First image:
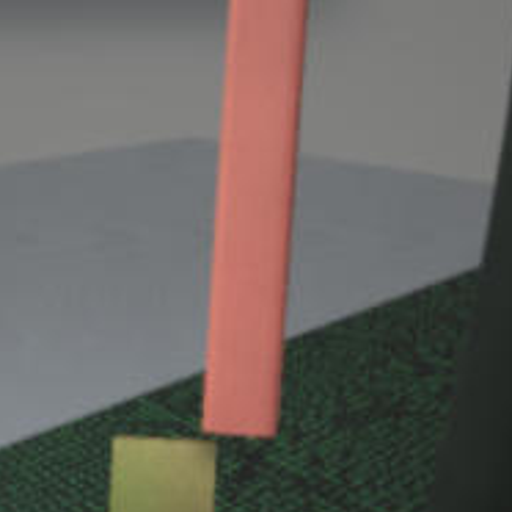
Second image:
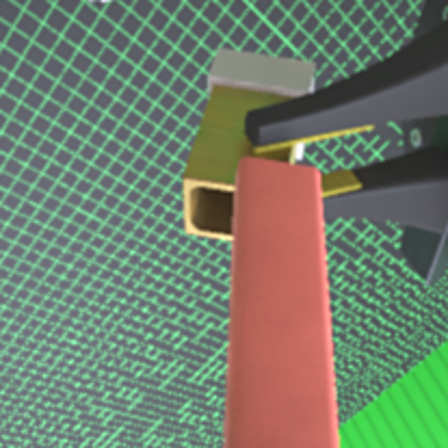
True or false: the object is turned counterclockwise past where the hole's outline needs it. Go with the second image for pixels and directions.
False

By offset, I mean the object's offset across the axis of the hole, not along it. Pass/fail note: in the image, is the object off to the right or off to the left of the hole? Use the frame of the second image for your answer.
Off to the right

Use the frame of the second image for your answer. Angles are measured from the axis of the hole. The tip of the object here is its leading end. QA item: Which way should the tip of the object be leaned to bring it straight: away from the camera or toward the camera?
The tip should be leaned 3° toward the camera.

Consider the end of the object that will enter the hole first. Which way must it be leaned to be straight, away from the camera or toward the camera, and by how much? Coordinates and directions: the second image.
Toward the camera, 3°

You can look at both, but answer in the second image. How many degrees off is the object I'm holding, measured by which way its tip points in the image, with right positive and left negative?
-8°

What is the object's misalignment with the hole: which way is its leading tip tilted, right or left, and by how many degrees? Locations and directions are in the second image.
Left, 8 degrees

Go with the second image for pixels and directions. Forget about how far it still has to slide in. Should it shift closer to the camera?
No
